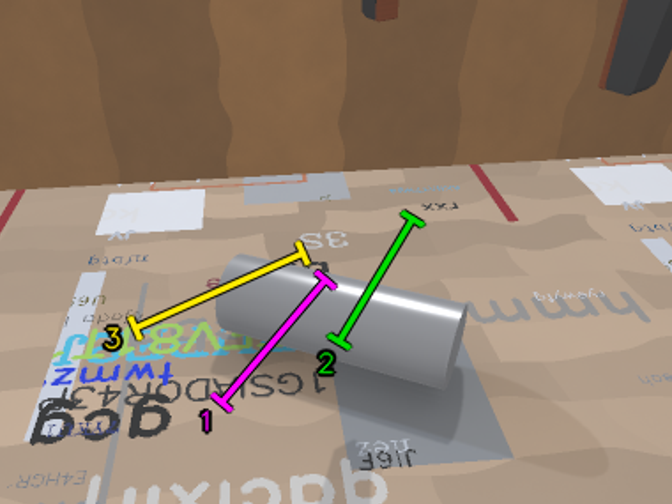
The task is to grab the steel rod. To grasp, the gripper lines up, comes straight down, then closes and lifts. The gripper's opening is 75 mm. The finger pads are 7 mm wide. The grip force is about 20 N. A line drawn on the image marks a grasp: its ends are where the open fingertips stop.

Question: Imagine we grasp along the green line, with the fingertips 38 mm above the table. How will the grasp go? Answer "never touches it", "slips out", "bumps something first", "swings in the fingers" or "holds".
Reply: never touches it
